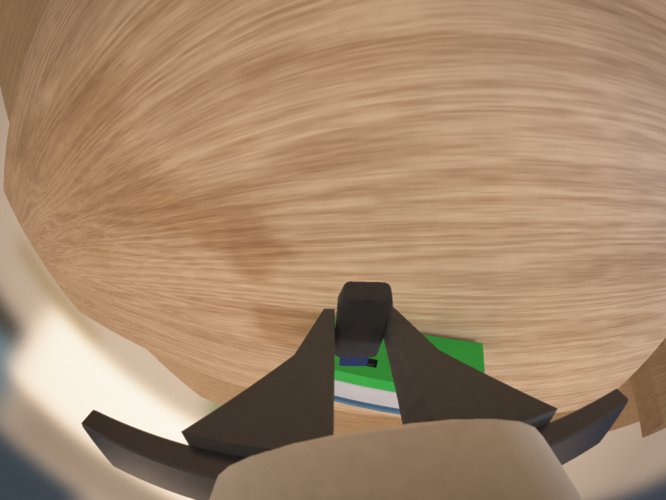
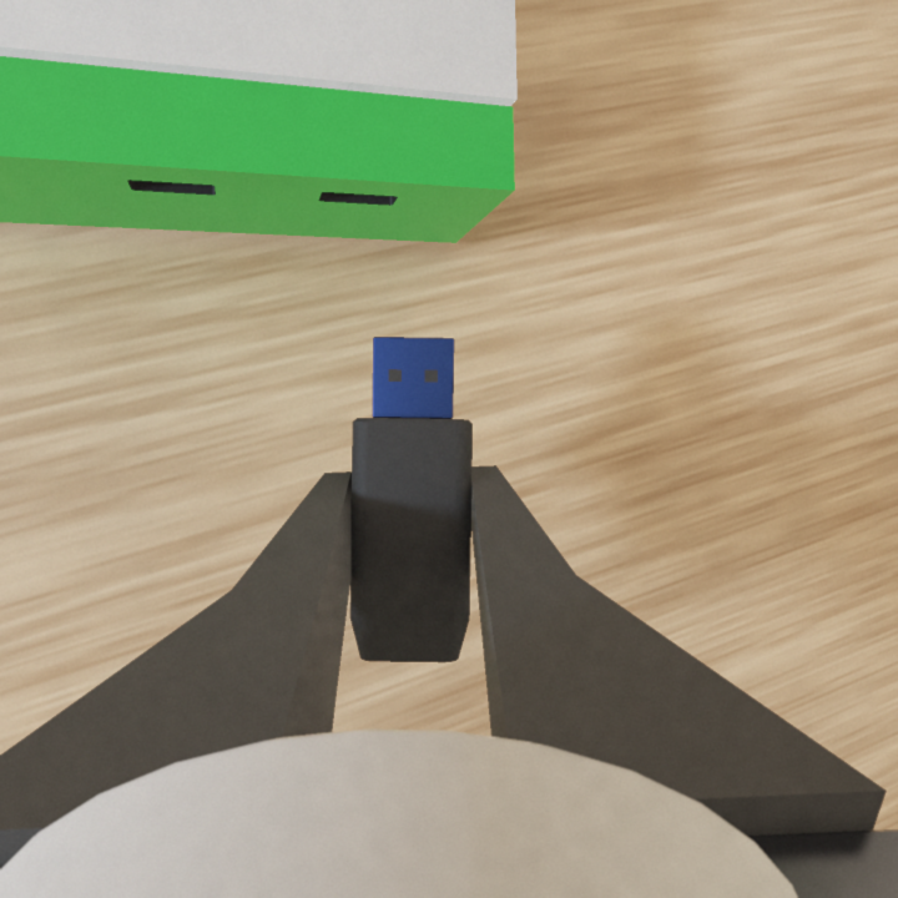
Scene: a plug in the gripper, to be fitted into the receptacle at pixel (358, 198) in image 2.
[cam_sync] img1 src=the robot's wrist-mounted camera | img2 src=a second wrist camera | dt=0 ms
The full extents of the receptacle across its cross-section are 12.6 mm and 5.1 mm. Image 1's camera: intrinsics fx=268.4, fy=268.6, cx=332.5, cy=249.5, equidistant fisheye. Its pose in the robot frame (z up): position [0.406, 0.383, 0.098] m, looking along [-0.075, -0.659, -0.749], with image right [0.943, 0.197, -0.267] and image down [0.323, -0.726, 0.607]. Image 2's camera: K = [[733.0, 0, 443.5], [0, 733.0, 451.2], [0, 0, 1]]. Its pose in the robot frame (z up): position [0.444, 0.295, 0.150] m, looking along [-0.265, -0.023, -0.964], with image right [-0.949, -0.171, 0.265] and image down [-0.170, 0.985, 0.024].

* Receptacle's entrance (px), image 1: (365, 361)
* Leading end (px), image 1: (352, 361)
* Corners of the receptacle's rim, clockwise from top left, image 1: (355, 355), (378, 359), (376, 367), (353, 363)
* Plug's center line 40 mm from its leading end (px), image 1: (364, 306)
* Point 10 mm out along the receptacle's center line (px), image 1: (367, 352)
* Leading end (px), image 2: (414, 338)
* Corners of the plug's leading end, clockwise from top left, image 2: (372, 336), (454, 337), (453, 341), (375, 340)
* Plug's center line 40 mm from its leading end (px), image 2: (410, 604)
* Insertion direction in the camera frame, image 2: [-0.02, -1.00, -0.03]
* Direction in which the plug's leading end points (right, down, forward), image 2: [0.02, -1.00, -0.02]
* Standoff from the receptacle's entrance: 25 mm
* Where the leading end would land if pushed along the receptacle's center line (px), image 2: (410, 170)
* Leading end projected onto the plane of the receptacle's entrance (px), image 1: (349, 382)

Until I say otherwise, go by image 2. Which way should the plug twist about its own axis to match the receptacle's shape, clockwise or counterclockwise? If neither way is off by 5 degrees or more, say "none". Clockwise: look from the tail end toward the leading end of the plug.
Clockwise

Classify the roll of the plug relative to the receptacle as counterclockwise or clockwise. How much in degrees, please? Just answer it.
Counterclockwise, 15 degrees

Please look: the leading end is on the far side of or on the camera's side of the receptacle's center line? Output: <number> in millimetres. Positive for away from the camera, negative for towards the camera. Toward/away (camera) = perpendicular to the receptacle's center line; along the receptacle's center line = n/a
-13

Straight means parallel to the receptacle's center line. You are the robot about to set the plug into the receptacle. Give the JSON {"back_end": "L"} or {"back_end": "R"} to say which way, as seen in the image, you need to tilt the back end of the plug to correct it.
{"back_end": "R"}

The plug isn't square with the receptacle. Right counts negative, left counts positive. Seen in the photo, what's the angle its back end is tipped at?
2°

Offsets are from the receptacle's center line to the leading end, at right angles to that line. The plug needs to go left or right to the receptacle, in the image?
Left

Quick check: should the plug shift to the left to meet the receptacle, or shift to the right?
It should shift to the left.

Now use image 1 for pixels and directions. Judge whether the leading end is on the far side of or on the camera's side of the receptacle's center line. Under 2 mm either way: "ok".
Camera's side

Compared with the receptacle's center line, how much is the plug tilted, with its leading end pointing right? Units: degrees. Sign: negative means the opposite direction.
-2

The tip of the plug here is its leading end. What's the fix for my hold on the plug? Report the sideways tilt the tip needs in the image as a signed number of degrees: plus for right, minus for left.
2°
